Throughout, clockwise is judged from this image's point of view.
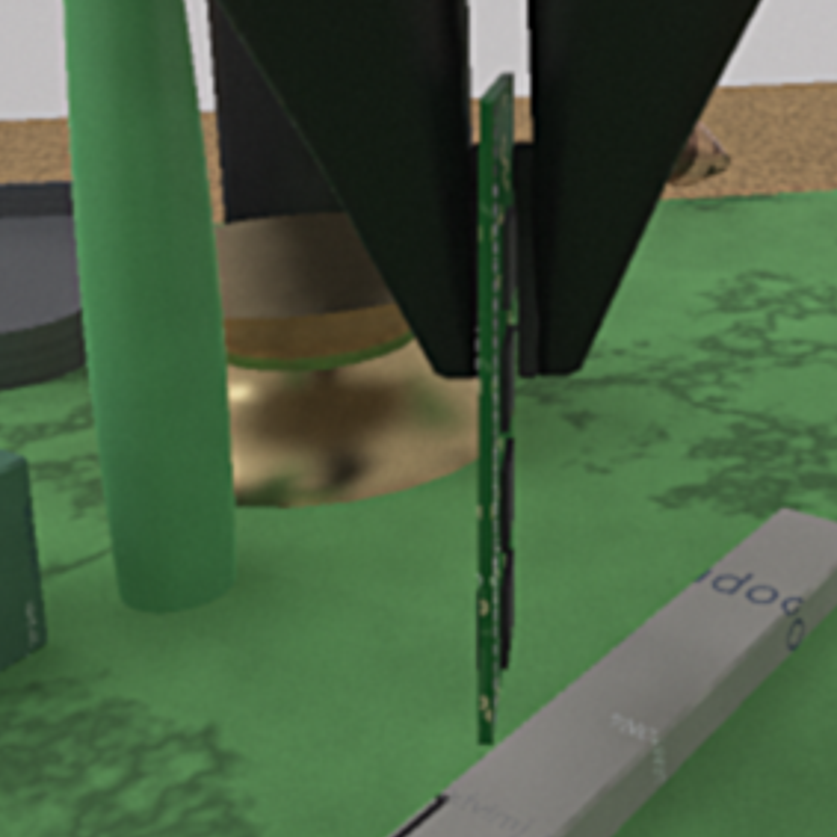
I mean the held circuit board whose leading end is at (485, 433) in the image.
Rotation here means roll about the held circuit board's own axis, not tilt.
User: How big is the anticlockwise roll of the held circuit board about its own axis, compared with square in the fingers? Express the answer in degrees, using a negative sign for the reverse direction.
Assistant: -2
